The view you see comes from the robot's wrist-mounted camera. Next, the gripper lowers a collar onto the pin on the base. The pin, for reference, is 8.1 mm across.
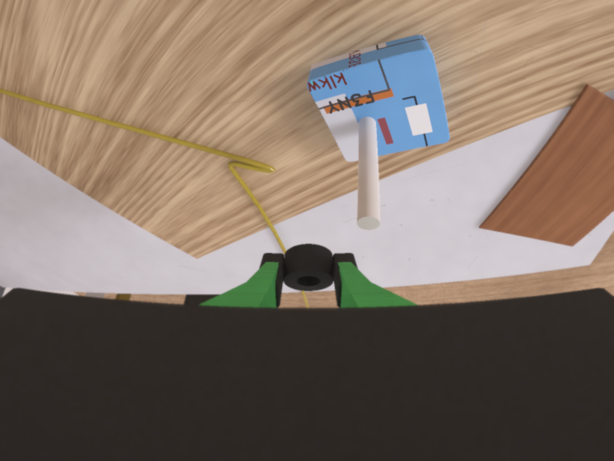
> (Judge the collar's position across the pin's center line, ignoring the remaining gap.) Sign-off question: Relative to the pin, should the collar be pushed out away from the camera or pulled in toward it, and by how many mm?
In toward the camera, 13 mm

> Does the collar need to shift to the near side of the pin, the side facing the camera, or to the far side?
near

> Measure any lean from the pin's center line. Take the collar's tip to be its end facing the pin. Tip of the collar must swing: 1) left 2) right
2

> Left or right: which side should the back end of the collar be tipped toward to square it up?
Left

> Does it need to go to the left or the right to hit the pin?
right
